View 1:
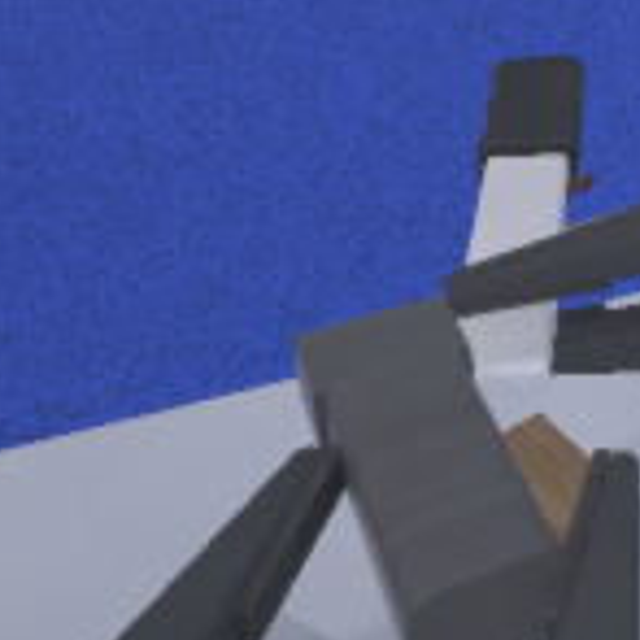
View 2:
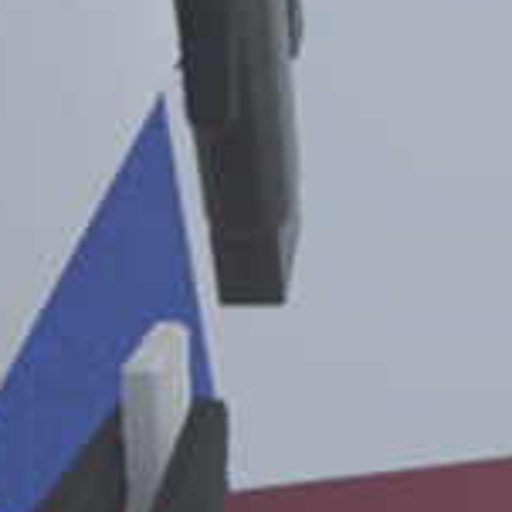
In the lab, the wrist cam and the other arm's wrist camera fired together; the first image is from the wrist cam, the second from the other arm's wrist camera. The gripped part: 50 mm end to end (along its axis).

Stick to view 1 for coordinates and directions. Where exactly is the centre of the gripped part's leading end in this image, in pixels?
(373, 345)
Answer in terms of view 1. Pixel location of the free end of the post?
(496, 384)
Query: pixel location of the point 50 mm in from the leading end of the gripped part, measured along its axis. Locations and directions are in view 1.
(492, 619)
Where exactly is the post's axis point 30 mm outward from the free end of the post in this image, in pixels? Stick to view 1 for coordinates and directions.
(472, 552)
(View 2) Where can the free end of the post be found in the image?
(155, 339)
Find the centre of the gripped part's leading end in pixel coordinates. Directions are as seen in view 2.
(262, 263)
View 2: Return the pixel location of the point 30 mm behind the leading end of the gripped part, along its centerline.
(242, 92)
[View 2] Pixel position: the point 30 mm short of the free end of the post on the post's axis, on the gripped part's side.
(147, 121)
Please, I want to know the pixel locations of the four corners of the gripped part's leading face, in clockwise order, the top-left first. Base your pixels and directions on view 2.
(241, 223), (302, 223), (285, 307), (217, 308)
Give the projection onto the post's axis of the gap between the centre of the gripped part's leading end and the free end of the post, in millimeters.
5.4 mm
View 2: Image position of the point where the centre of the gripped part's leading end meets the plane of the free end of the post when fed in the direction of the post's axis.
(263, 299)
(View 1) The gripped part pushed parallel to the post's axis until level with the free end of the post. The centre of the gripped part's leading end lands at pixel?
(380, 319)
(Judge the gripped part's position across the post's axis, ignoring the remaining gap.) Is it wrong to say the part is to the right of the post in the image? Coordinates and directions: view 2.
No
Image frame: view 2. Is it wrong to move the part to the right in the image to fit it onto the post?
Yes
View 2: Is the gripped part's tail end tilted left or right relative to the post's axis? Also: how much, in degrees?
Left, 5°
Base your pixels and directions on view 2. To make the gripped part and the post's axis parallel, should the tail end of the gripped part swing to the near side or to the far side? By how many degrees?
Far side, 21°
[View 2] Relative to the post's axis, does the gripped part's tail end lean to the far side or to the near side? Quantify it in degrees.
Near side, 21°
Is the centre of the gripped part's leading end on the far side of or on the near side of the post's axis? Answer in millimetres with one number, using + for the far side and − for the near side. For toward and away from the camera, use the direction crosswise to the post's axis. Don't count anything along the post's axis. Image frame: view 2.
10.3
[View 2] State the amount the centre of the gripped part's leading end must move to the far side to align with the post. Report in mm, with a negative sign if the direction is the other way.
-10.3
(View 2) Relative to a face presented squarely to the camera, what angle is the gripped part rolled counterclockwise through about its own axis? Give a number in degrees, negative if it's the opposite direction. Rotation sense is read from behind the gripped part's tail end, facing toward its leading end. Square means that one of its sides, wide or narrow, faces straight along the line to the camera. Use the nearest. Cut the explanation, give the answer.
-14
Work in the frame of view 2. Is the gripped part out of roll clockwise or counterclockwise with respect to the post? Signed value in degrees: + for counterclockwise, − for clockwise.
1
